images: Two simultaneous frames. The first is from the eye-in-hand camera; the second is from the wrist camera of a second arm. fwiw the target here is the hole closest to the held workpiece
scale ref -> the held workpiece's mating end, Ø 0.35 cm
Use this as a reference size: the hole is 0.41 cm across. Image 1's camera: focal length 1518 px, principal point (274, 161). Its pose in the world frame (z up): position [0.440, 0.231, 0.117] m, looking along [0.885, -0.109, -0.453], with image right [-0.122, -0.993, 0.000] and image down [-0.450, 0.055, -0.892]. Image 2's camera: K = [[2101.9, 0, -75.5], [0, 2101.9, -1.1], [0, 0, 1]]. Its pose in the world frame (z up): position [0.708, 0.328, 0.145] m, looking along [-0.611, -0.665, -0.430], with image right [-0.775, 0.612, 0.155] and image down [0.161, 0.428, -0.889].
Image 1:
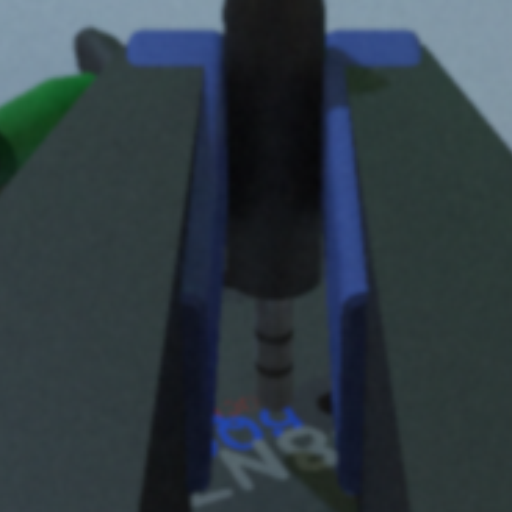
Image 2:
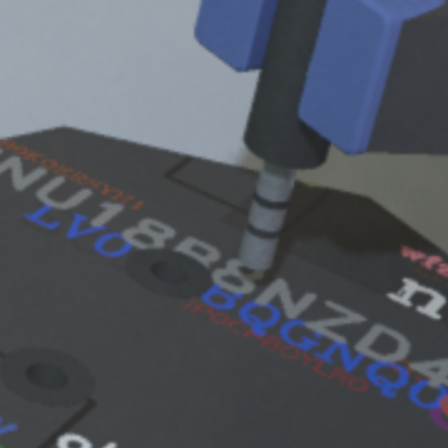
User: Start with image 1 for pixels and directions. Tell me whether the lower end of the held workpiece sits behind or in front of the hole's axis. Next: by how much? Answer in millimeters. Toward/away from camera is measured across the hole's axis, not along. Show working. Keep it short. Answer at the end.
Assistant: Image 1: bottom at (274, 404), hole at (337, 403)
Image 2: bottom at (253, 264), hole at (169, 272)
Let g be the gap along the axis, d the offset away from image 1's camera, and s the offset to the right in image 1
s ≈ -6.0 mm
In image 1 it looks -0.3 mm out along the axis: 0.81 g + 0.59 d + 0.01 s = -0.3
In image 2 it looks 3.0 mm out along the axis: 0.85 g - 0.36 d + 0.38 s = 3.0
Solving: g = 3.8 mm, d = -5.6 mm
So: 5.6 mm in front

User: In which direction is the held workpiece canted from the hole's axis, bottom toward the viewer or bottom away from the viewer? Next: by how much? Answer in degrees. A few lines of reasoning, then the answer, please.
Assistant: If it were straight, the held workpiece would be seen about 54° from end-on
It's seen about 54° from end-on
Its top leans 54 - 54 = 0°
So: 0°

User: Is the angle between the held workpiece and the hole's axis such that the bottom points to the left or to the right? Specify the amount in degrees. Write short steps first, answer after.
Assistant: Bottom at (274, 404)
30 mm back along its center line: (274, 110)
If it were straight, that would be at (274, 110)
The difference has a component of 0.0 px to the right
At about 11.91 px/mm, that's 0.0 / 11.91 = 0.0 mm
Its top leans asin(0.0 / 30) = 0° that way
So: 0°
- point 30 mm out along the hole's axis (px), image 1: (343, 123)
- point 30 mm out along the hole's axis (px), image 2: (232, 17)
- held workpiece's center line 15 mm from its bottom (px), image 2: (287, 138)
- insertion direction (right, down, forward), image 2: [-0.15, 0.89, 0.43]
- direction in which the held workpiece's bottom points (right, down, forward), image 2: [-0.15, 0.89, 0.43]
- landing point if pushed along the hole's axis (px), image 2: (245, 295)
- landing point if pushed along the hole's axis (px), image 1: (274, 437)

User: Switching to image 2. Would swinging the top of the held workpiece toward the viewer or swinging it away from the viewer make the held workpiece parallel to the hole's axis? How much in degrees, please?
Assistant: 0°
